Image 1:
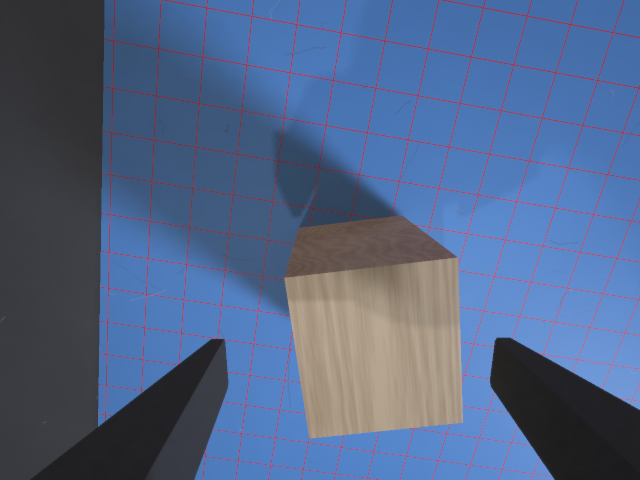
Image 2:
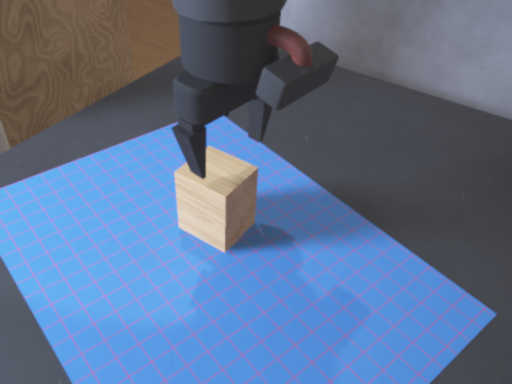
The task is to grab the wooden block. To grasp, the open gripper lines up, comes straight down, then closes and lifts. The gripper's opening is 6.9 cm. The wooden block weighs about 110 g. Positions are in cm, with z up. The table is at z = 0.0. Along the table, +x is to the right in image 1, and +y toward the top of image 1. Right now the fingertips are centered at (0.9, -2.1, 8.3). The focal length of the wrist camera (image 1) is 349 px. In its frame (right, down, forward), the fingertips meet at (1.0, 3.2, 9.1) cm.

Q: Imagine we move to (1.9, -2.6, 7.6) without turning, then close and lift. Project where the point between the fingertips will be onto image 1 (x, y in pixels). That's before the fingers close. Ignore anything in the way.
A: (393, 364)

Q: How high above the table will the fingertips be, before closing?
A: 7.6 cm

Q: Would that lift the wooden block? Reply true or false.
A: false

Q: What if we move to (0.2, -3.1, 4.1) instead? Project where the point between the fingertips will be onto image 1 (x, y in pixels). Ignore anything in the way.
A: (329, 322)

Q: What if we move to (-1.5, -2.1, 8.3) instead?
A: (266, 361)

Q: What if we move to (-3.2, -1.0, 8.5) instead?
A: (198, 326)

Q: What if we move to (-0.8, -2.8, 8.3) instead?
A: (294, 386)
